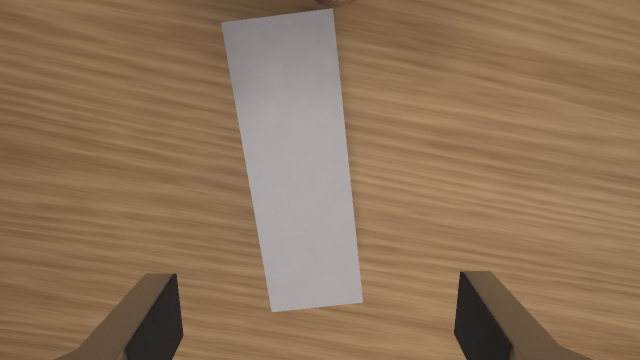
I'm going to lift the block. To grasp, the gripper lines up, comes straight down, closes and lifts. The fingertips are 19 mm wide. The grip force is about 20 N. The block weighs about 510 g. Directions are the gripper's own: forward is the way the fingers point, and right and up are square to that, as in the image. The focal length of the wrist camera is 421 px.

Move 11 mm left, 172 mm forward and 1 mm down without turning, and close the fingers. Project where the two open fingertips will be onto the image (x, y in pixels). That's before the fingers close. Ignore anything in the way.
(244, 158) and (357, 157)

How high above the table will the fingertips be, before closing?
15 mm

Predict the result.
It's held firmly, and lifts cleanly.
